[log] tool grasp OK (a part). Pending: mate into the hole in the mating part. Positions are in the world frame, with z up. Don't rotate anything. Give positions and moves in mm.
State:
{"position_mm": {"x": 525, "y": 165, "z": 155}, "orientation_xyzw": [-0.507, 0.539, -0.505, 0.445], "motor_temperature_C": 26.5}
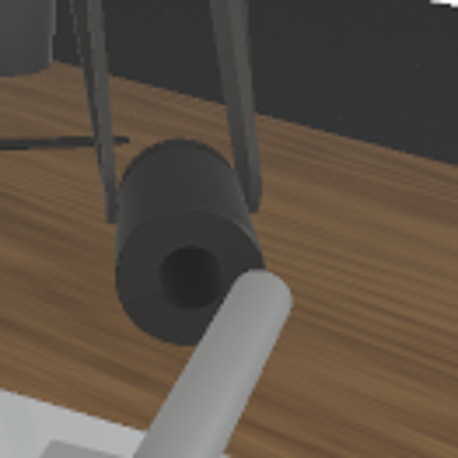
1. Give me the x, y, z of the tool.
{"x": 525, "y": 165, "z": 155}
